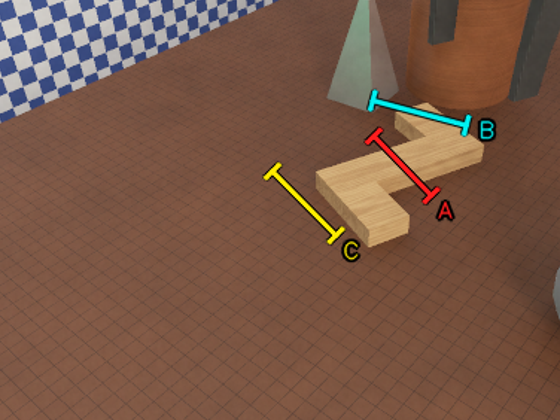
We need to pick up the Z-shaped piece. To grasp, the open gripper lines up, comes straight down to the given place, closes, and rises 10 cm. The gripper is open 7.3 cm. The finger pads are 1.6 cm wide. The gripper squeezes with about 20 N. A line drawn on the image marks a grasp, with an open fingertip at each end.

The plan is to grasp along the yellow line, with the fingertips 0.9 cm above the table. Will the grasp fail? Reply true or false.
true
